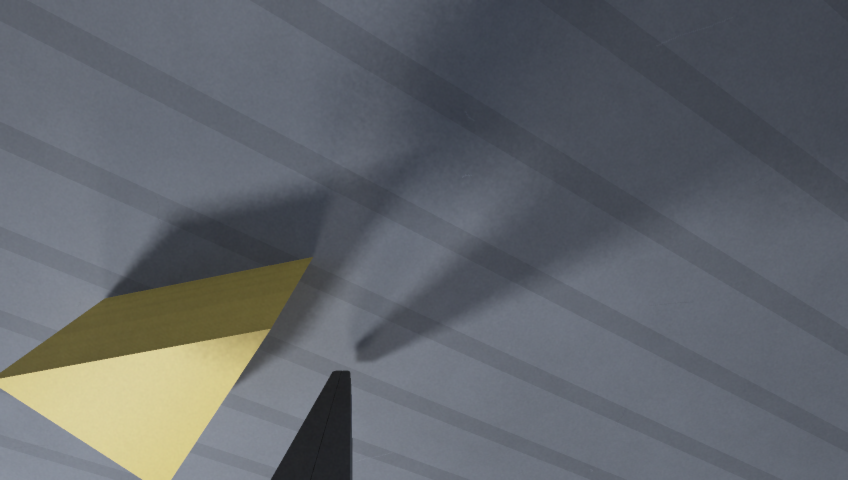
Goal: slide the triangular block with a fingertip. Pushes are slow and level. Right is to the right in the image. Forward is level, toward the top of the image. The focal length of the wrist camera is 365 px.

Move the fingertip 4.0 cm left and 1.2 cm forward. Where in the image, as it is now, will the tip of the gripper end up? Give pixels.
[199, 346]

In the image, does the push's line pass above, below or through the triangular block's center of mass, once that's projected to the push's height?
Below it

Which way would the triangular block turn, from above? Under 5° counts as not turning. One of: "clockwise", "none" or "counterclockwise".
clockwise
